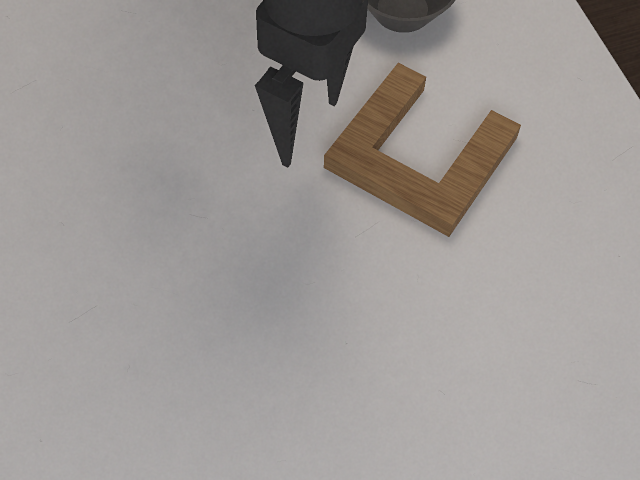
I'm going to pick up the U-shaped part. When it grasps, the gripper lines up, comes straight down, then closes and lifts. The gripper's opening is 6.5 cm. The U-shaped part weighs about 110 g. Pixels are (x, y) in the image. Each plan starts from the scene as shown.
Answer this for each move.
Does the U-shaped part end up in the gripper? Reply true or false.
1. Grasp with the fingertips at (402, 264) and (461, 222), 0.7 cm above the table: false
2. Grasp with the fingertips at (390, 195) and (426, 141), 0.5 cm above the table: false
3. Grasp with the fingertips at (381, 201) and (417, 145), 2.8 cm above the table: false
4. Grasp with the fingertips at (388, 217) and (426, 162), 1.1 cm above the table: true
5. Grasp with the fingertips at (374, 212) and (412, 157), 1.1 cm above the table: true
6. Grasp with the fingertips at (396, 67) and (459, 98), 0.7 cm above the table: false
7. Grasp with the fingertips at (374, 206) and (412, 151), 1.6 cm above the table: true
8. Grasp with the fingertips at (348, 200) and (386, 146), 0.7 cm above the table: true
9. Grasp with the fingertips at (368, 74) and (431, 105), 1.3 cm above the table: true
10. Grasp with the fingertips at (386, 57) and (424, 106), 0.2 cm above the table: false
